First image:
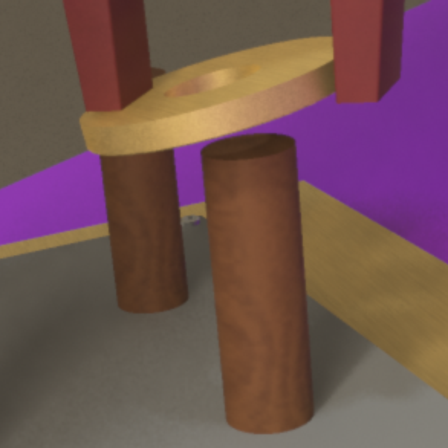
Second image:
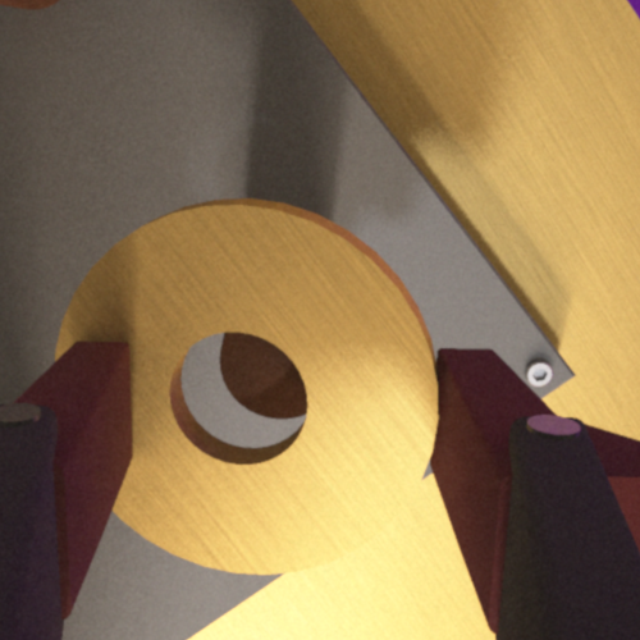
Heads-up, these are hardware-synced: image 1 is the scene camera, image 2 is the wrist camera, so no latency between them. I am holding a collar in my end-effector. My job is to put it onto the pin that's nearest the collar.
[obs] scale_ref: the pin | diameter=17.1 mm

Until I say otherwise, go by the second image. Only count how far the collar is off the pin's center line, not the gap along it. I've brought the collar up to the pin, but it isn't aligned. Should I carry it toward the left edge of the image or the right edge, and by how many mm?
The right edge, 4.4 mm

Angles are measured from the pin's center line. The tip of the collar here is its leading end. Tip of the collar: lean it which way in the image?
Left

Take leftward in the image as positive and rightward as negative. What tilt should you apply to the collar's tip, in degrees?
10°

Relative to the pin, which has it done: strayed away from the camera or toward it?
away
